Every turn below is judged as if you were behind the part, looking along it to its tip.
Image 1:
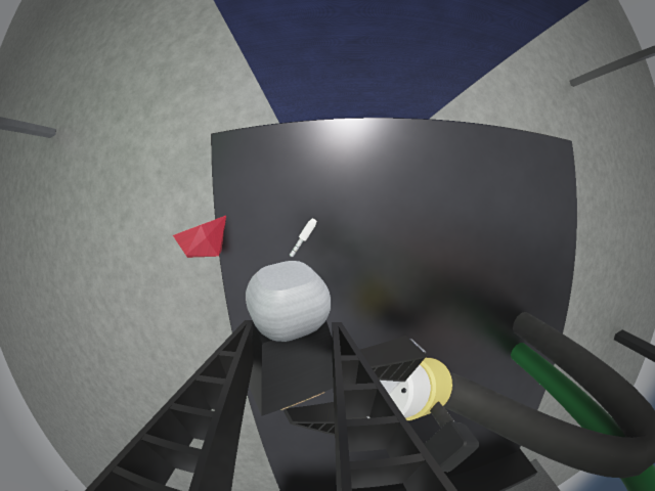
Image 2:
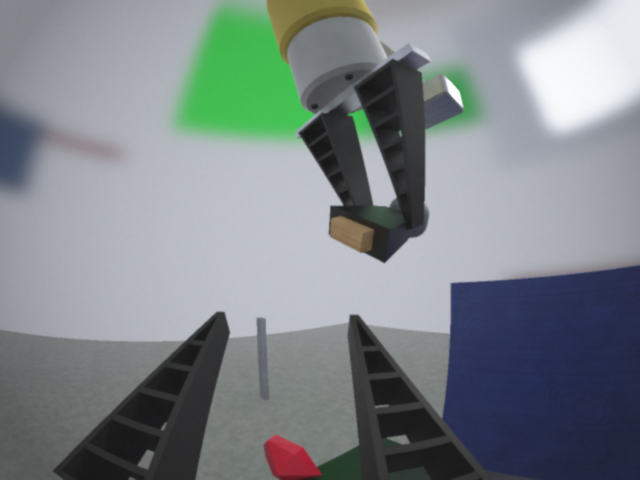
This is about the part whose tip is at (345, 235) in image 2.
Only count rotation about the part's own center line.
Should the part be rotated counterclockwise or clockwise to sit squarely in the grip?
clockwise
